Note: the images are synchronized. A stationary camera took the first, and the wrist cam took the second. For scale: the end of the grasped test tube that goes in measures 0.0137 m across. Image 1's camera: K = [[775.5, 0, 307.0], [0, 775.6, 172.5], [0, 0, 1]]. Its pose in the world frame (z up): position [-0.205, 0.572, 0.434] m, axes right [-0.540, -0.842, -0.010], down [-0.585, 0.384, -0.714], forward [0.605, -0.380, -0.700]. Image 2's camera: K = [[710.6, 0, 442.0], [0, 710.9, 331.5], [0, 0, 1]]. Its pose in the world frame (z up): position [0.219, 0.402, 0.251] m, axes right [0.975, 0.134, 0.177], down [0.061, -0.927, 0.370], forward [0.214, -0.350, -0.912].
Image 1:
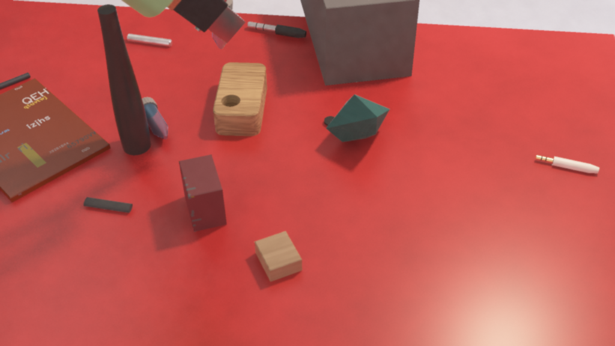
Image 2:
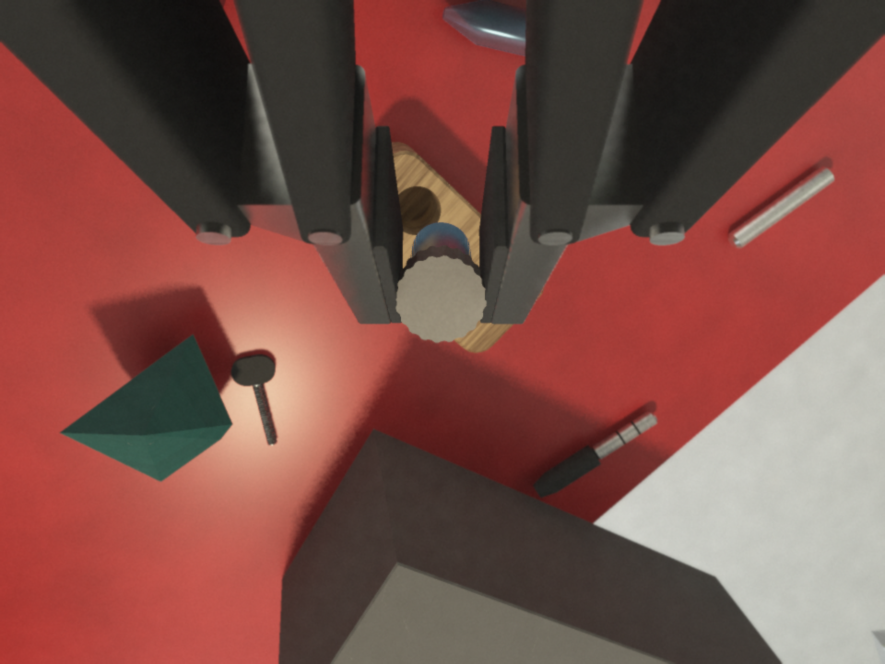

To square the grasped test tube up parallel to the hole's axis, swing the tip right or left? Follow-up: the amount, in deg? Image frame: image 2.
left, 10°
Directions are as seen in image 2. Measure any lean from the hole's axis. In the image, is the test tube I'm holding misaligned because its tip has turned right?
Yes
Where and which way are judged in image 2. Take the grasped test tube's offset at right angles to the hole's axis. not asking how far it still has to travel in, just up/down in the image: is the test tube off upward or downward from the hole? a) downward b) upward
b
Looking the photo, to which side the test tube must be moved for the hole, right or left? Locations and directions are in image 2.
Right
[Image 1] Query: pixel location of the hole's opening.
[230, 100]
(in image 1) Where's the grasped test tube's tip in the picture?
[220, 47]
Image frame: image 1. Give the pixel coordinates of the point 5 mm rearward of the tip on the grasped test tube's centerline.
[220, 43]
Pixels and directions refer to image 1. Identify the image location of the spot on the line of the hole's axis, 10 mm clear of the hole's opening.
[229, 91]
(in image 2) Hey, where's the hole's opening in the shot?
[416, 211]
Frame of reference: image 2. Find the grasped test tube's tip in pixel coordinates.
[441, 238]
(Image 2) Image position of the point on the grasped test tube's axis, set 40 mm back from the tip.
[440, 287]
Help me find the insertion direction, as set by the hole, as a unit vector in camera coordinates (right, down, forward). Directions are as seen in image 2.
[-0.18, -0.37, 0.91]
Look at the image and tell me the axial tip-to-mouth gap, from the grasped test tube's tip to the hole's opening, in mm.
57 mm
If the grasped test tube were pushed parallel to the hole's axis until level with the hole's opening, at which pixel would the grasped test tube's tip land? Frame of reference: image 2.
[410, 194]
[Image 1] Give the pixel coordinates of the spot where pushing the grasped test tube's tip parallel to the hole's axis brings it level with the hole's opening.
[226, 104]
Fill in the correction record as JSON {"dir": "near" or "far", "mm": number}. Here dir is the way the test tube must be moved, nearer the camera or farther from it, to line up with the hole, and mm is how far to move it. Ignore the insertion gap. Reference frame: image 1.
{"dir": "far", "mm": 5}
